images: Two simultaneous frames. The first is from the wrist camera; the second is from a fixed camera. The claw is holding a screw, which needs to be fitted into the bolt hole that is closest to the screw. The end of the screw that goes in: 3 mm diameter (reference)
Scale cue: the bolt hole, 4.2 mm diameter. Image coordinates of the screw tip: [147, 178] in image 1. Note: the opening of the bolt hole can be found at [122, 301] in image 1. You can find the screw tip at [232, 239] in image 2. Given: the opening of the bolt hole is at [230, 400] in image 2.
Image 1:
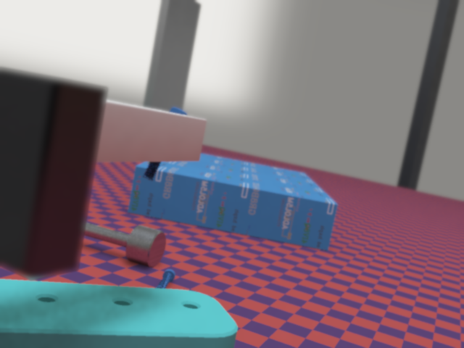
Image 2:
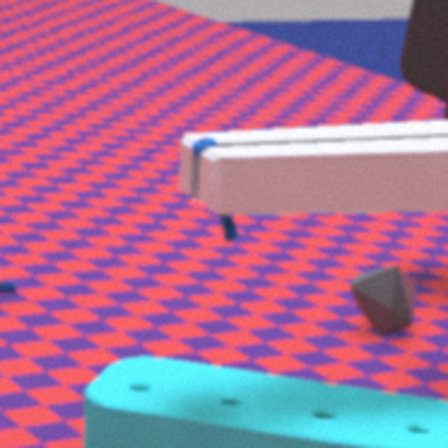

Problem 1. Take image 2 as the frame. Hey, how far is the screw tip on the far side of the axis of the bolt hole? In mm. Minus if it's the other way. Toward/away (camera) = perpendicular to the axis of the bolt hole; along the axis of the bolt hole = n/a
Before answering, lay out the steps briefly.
Image 2: bottom at [232, 239], bolt hole at [230, 400]
Image 1: bottom at [147, 178], bolt hole at [122, 301]
Let g be the gap along the axis, d the offset away from image 2's camera, and s the offset to the right in image 2
s ≈ -1.5 mm
In image 2 it looks 29.9 mm out along the axis: 0.94 g + 0.34 d = 29.9
In image 1 it looks 30.7 mm out along the axis: 0.94 g - 0.32 d - 0.16 s = 30.7
Solving: g = 32.1 mm, d = -0.8 mm
Answer: -0.8

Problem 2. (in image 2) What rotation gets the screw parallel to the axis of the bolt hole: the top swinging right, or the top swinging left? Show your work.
Bottom at [232, 239]
10 mm back along its center line: [217, 189]
If it were straight, that would be at [235, 186]
The difference has a component of 18.0 px left
At about 5.42 px/mm, that's 18.0 / 5.42 = 3.3 mm
Its top leans asin(3.3 / 10) = 19° that way, so its bottom points right
Answer: Right

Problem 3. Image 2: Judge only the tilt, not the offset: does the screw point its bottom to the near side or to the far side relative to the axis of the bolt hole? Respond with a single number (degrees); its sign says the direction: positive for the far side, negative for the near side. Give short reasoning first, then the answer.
If it were straight, the screw would be seen about 75° from end-on
It's seen about 72° from end-on
Its top leans 75 - 72 = 3° to the near side, so its bottom points to the far side
Answer: 3
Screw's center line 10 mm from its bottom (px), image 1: [164, 143]
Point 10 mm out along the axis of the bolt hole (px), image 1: [128, 264]
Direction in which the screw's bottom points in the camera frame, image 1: [-0.41, 0.90, -0.15]
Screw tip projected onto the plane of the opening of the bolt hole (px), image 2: [223, 401]
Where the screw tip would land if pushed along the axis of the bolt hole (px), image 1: [126, 299]

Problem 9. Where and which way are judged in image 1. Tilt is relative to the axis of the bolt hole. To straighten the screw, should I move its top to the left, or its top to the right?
Top to the left

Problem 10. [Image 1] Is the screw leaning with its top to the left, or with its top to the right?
Top to the right
